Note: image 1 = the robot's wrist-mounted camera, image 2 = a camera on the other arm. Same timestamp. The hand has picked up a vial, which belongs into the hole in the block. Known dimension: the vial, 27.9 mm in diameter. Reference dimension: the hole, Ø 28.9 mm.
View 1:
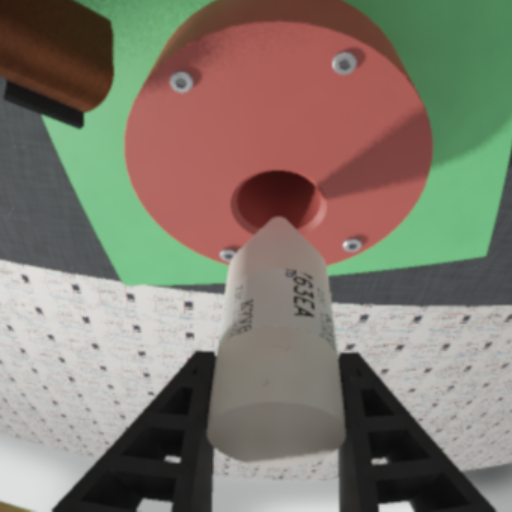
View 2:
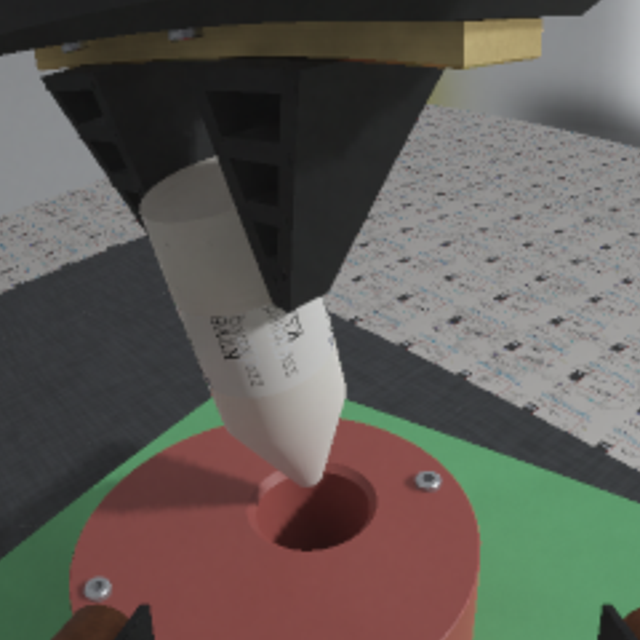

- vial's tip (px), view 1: (278, 225)
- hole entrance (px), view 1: (278, 207)
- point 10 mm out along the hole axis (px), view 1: (278, 227)
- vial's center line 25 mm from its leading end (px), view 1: (278, 275)
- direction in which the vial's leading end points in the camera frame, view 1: [0.01, -0.43, 0.90]
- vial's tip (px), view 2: (308, 476)
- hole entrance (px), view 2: (311, 503)
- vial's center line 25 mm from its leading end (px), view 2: (282, 400)
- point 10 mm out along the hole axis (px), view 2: (307, 473)
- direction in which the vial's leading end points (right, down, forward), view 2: [0.15, 0.68, 0.71]
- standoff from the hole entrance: 9.0 mm
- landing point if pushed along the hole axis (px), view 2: (311, 503)
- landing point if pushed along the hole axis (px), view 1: (278, 207)

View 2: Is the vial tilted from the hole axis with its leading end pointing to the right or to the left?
right

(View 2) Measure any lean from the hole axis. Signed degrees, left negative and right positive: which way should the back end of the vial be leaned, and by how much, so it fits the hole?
+8°

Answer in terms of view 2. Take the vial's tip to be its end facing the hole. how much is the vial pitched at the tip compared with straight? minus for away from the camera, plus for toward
-7°
